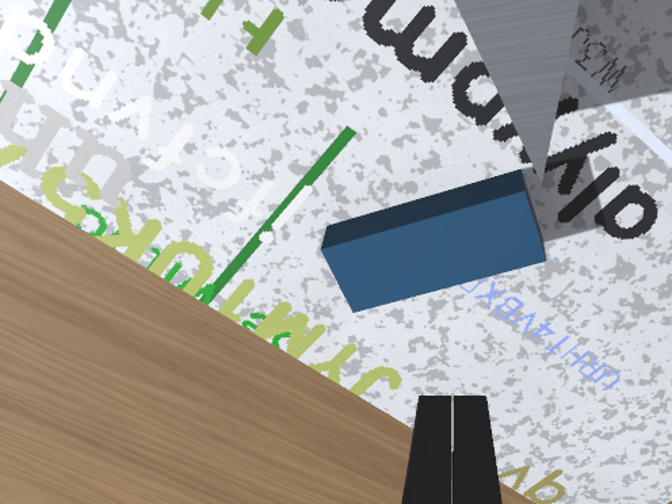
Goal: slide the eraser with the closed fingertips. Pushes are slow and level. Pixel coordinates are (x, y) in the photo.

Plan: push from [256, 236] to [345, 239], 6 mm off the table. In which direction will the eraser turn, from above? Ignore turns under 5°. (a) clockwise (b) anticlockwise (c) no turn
c
